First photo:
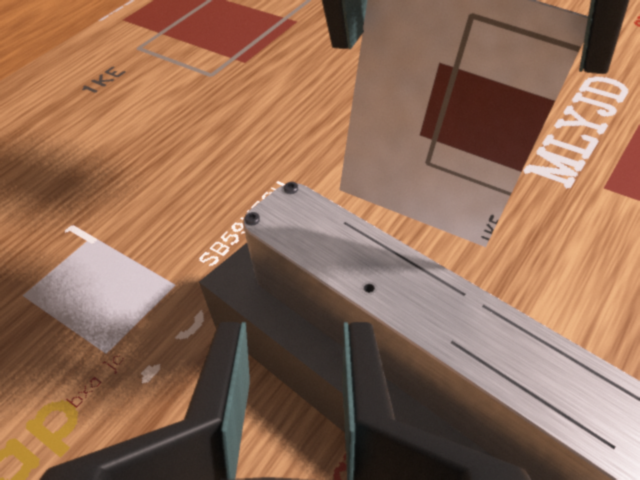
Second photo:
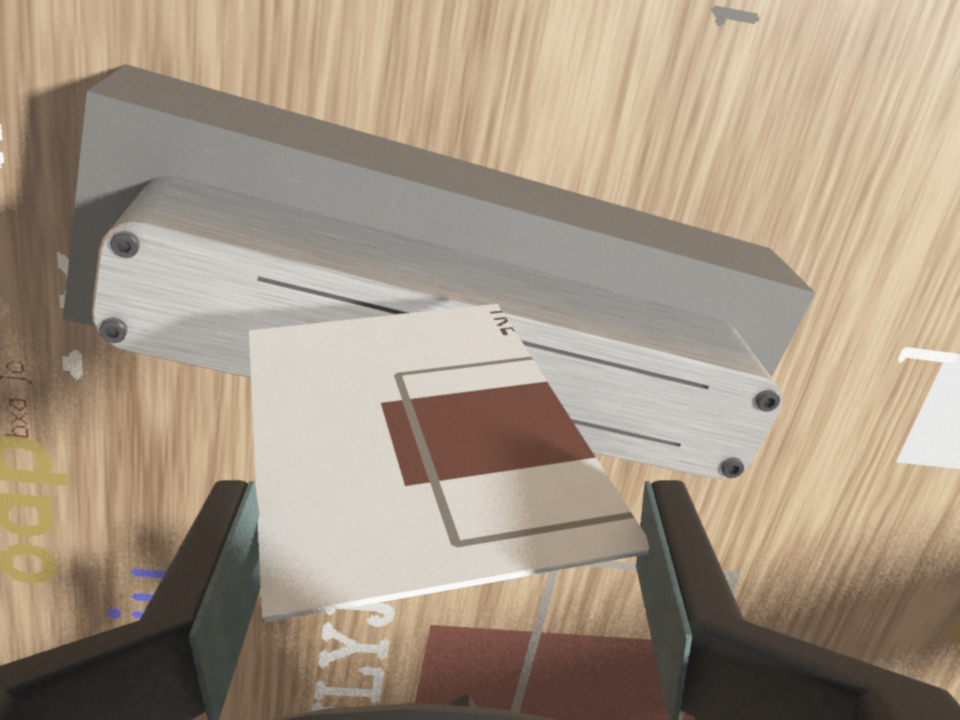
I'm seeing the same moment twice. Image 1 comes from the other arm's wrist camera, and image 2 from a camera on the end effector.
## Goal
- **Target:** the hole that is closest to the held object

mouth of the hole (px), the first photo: [401, 256]
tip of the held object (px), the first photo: [410, 217]
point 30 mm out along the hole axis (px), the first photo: [403, 197]
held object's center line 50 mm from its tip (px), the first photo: [444, 104]
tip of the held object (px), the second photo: [377, 318]
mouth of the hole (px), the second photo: [373, 306]
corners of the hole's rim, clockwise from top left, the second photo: [262, 277], [479, 329], [477, 334], [261, 281]
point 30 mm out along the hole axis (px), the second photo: [370, 367]
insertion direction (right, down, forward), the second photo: [-0.09, -0.48, 0.87]
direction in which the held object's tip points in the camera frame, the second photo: [-0.25, -0.46, 0.85]
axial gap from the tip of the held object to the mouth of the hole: 16.5 mm
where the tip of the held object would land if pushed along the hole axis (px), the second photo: [378, 287]
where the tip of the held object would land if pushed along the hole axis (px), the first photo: [409, 248]
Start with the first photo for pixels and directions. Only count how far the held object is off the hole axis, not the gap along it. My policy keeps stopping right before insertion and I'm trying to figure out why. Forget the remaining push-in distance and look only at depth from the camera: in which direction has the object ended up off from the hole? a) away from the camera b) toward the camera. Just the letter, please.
a
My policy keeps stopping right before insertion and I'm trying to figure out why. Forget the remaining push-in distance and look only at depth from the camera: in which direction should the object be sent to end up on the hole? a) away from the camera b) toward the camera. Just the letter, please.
b
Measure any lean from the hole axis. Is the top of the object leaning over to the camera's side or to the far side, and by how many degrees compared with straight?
To the camera's side, 2 degrees.
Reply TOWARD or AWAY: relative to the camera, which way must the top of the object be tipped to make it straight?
AWAY
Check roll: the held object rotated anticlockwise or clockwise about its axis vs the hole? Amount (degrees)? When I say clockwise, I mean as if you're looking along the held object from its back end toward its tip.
anticlockwise, 18 degrees
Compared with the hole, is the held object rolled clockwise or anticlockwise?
anticlockwise
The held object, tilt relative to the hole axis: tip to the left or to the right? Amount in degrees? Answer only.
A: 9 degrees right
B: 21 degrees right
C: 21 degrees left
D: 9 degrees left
D
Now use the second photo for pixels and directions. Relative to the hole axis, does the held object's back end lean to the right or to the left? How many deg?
right, 9 degrees
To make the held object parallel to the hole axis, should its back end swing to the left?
yes
